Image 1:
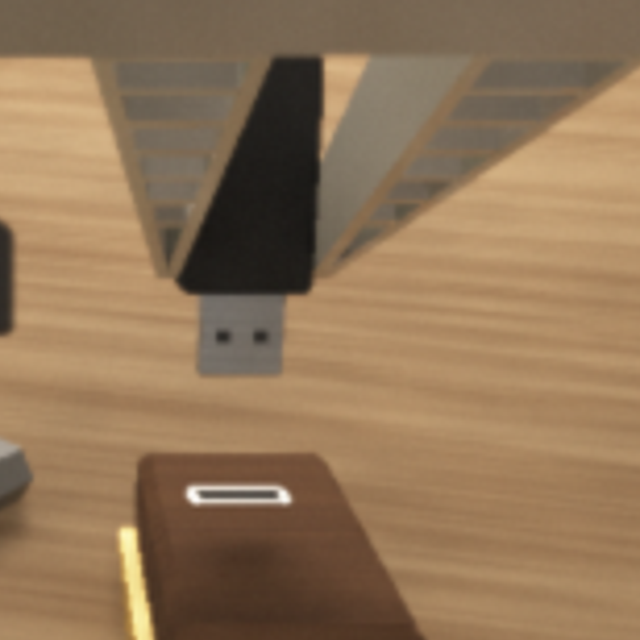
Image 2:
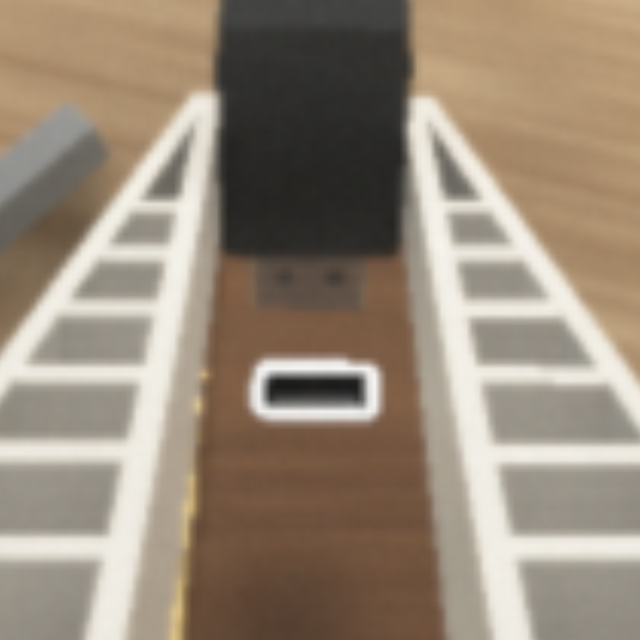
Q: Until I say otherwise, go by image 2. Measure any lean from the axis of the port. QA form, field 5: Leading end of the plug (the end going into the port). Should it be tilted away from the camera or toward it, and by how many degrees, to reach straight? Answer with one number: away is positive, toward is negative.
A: 2°
